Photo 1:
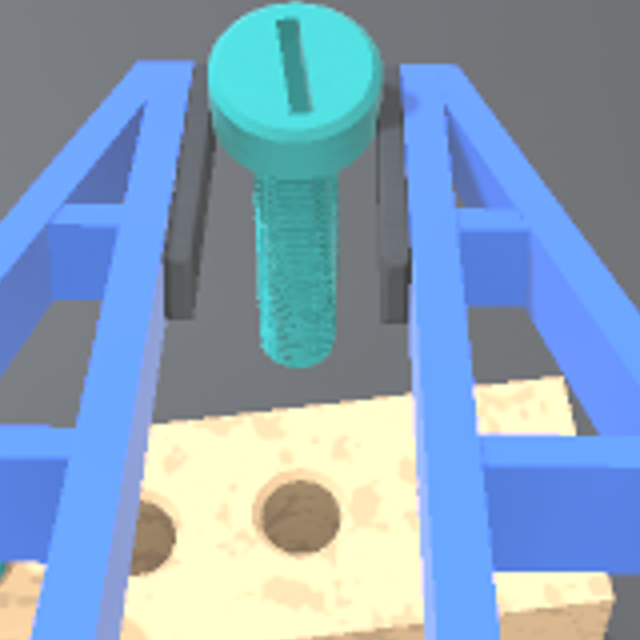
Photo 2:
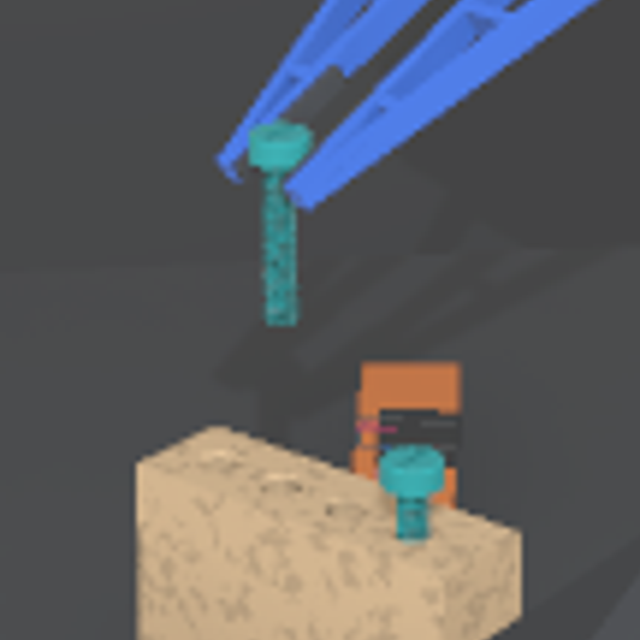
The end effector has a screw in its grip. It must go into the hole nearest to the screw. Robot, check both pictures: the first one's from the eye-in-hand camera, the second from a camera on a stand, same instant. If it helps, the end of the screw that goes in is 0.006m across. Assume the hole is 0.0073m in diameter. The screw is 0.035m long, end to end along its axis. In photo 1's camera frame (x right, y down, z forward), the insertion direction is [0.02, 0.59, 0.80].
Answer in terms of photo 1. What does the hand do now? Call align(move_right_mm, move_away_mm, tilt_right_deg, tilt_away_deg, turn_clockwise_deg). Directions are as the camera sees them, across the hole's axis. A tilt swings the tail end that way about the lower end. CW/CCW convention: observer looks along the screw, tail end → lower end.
align(0.0, 0.2, 0, 0, 0)
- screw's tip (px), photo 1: [298, 337]
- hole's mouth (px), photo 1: [301, 513]
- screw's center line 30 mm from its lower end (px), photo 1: [295, 113]
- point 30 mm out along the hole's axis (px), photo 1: [298, 349]
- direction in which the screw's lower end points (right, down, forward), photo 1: [0.02, 0.59, 0.80]
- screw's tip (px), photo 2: [281, 319]
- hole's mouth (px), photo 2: [282, 484]
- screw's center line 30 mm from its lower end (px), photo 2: [280, 161]
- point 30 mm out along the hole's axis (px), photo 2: [280, 331]
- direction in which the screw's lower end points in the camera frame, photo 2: [0.01, 0.94, 0.34]
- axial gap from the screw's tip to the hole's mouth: 32.4 mm
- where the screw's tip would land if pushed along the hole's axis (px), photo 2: [282, 483]
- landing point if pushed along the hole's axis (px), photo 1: [301, 515]
